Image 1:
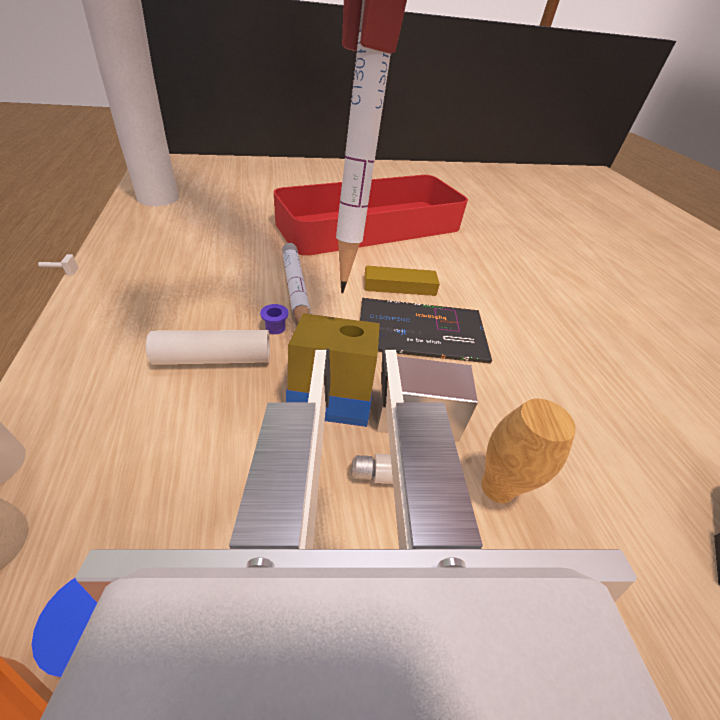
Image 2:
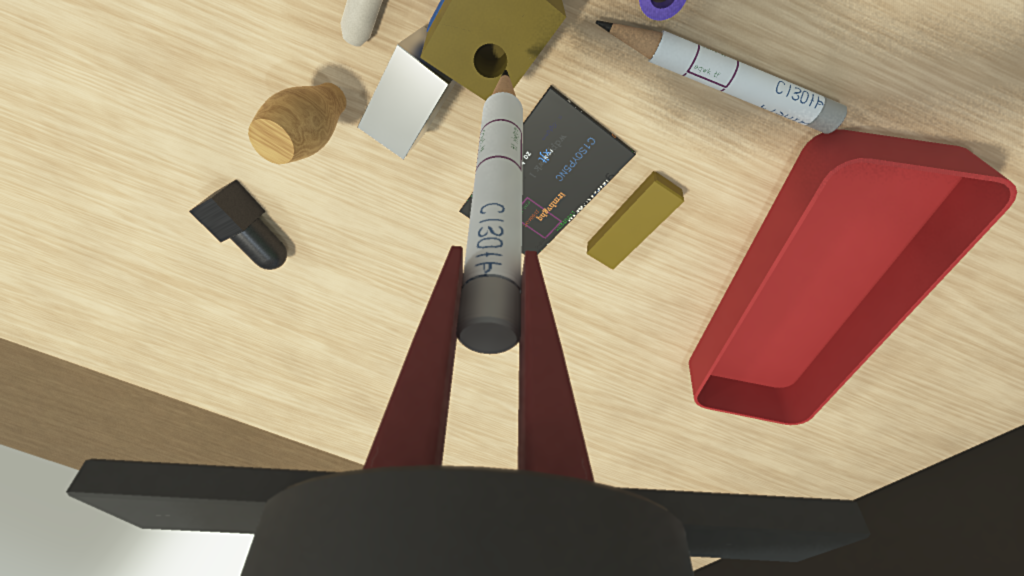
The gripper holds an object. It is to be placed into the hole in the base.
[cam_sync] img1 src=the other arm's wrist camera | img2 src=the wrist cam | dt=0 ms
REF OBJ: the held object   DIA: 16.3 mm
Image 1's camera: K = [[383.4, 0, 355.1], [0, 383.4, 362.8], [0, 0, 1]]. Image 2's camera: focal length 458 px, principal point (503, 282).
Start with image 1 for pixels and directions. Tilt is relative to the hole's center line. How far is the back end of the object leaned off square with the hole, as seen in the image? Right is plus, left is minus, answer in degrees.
2°
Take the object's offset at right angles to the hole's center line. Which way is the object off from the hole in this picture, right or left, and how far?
Left, 9 mm
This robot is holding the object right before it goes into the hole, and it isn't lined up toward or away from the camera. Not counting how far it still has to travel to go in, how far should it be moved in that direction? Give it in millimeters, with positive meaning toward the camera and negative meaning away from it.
+3 mm
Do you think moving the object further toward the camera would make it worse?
No
